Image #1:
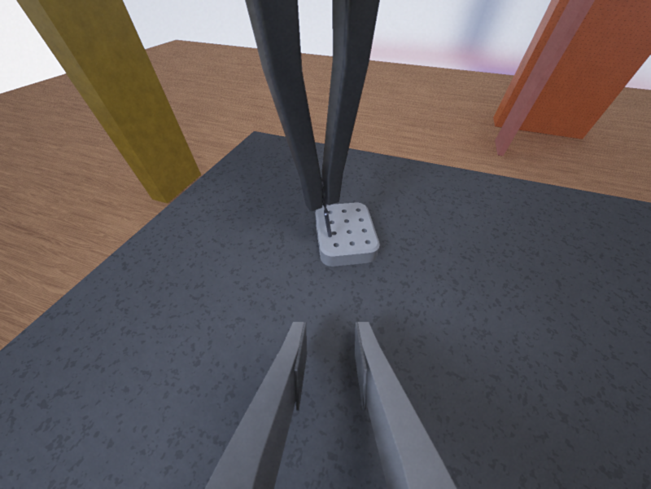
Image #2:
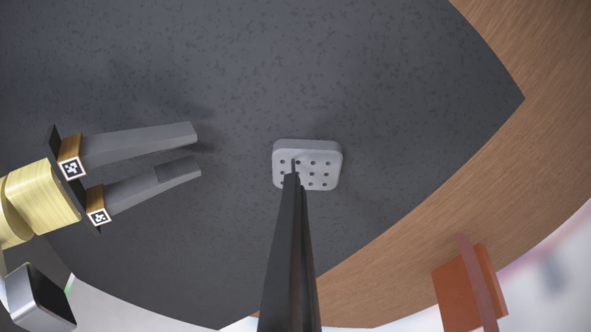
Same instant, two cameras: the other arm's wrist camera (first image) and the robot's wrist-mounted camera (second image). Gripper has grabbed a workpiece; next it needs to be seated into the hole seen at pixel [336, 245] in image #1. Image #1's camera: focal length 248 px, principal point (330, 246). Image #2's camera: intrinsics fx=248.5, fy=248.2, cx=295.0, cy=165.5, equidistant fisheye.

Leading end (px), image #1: (330, 236)
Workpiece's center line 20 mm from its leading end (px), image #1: (326, 215)
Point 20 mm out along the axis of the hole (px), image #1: (337, 225)
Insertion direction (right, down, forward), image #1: [-0.01, 0.64, 0.77]
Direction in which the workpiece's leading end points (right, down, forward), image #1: [0.12, 0.67, 0.73]
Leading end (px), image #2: (292, 160)
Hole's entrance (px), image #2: (282, 161)
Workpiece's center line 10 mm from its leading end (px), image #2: (293, 167)
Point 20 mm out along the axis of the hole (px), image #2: (281, 179)
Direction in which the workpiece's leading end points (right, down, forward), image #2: [-0.04, -0.57, 0.82]
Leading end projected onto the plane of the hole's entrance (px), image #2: (292, 158)
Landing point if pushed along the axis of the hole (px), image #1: (330, 237)

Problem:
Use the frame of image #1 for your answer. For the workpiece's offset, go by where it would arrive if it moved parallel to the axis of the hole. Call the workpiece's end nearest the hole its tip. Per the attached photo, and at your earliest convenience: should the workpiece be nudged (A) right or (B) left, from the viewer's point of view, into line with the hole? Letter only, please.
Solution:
A

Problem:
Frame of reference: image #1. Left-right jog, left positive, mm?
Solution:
-4.8 mm

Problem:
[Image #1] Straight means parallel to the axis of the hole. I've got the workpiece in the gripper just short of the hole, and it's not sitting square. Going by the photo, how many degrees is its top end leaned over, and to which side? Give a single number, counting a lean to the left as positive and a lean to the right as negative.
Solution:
8°

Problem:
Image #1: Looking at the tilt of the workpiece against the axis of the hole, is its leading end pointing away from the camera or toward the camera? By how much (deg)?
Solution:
Toward, 2°

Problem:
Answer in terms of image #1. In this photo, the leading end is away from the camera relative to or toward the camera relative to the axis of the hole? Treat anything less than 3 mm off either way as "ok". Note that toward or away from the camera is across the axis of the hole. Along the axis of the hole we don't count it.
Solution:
Away

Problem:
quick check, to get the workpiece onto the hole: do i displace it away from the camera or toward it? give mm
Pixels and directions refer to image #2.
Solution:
away from the camera, 3.9 mm

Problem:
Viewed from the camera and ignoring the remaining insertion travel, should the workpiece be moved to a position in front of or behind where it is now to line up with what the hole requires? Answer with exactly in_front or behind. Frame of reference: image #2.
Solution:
behind

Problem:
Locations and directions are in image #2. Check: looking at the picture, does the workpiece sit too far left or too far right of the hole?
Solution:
Too far right
